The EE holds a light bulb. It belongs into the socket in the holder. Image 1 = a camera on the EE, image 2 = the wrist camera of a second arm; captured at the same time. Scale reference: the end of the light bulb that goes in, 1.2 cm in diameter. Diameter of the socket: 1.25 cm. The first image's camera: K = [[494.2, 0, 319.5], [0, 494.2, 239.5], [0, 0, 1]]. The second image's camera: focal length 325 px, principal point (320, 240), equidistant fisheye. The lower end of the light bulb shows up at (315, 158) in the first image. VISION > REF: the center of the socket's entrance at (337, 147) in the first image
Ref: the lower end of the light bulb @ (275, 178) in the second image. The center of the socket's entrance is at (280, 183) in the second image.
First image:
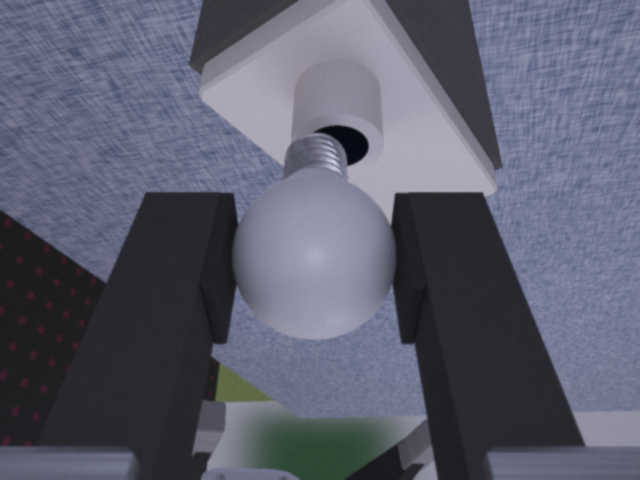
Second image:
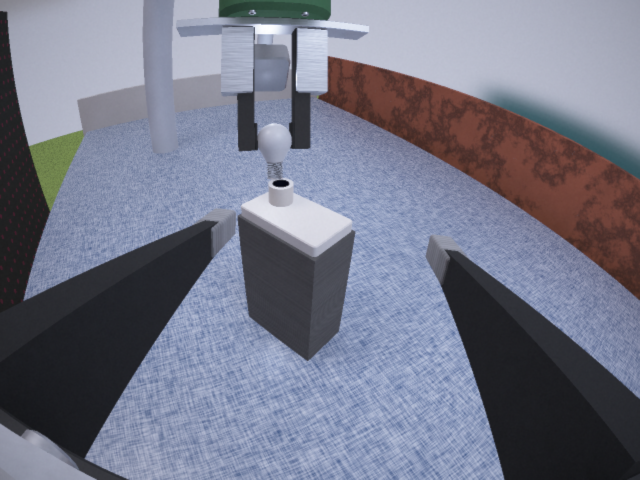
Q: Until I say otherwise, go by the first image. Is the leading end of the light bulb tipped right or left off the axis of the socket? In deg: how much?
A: Left, 1°
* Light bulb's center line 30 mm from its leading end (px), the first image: (314, 272)
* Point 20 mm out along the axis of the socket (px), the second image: (281, 157)
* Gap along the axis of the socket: 3.9 mm
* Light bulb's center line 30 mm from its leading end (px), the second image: (274, 136)
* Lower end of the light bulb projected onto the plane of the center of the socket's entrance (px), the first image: (316, 143)
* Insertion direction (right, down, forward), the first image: [0.02, -0.87, 0.50]
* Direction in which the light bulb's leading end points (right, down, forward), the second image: [0.00, 0.94, 0.33]
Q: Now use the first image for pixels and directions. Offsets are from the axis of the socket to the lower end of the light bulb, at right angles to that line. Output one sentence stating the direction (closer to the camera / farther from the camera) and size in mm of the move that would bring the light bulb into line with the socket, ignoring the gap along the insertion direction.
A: Move it 1.2 mm farther from the camera.
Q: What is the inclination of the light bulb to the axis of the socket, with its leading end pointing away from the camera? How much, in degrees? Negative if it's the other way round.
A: 18
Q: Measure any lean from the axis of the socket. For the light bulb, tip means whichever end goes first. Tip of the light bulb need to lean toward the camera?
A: Yes
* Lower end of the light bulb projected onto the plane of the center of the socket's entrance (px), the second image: (275, 183)
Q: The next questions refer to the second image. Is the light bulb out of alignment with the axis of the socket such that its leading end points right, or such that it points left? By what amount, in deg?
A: Right, 1°
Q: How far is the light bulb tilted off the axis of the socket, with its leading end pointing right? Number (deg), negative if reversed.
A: 1
